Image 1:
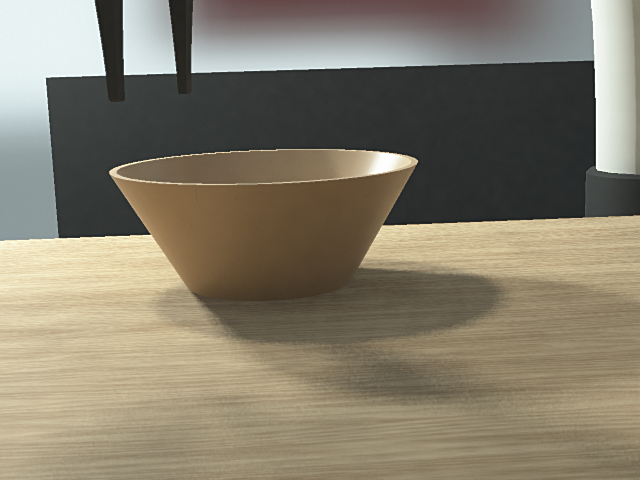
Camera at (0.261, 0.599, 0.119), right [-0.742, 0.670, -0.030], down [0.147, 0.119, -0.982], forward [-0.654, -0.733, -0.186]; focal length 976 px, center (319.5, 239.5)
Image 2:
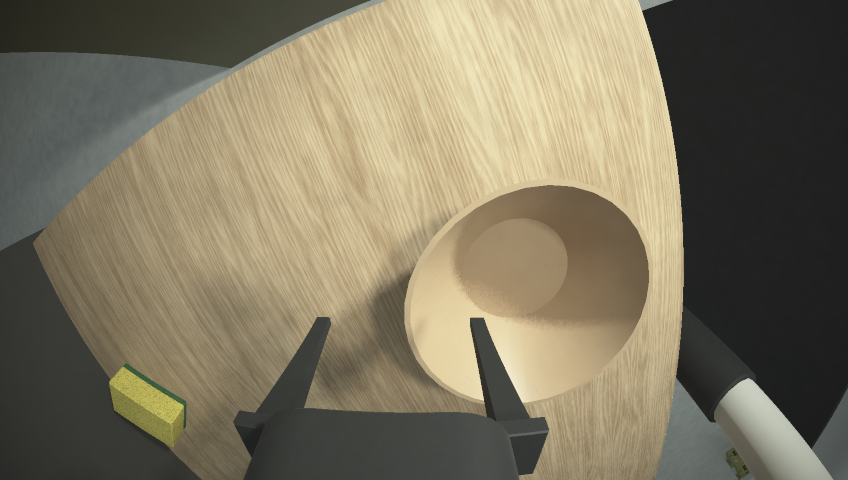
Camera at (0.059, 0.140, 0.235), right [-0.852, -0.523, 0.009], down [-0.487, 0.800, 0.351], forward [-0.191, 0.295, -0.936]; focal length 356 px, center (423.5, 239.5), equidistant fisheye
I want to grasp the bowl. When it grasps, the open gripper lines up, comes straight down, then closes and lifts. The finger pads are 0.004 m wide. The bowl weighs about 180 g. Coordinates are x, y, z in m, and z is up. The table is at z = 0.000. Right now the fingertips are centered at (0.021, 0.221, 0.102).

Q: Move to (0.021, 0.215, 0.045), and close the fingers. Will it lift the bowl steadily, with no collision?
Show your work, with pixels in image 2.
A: Open fingertips: (357, 260) and (464, 260)
Their height above the table: 0.045 m
Way in: clear.
The fingers overlap it by 0.018 m from their tips.
Width at the pads: 0.017 m
Once gripped, the pads press on it about 30° from head-on.
Weight: about 180 g
Center of mass: (525, 285), 0.074 m horizontally from the middle of where it's gripped
That's more twist than the pads can resist.
Answer: No.

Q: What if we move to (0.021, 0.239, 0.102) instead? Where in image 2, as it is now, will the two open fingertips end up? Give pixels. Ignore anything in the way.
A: (315, 346) and (447, 348)

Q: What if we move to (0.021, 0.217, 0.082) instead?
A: (342, 293) and (469, 292)

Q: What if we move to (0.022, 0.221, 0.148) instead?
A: (302, 391) and (485, 394)

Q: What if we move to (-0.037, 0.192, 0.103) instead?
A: (472, 333) and (597, 325)

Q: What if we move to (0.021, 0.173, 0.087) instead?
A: (383, 225) and (524, 225)

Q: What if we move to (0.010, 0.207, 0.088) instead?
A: (368, 295) and (500, 294)

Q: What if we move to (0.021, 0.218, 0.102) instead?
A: (332, 317) and (472, 317)

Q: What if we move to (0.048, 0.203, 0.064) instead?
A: (315, 233) and (436, 232)
